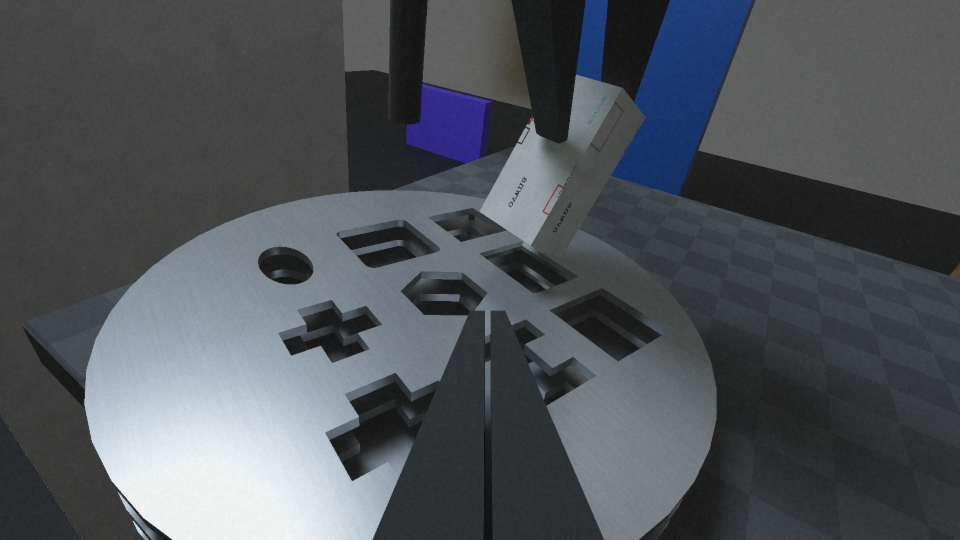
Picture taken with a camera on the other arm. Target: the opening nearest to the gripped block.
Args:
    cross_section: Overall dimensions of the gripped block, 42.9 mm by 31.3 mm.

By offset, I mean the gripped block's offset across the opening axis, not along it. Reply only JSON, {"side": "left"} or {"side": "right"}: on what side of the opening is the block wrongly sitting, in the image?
{"side": "left"}
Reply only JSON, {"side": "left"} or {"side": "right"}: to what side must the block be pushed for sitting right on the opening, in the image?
{"side": "right"}
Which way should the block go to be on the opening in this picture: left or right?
right
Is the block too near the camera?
Yes
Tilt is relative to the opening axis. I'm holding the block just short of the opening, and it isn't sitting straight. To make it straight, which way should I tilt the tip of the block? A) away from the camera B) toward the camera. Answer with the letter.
A
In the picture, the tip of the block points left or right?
left
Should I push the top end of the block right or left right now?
Left
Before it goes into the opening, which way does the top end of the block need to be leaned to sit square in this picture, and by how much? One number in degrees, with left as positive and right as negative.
19°
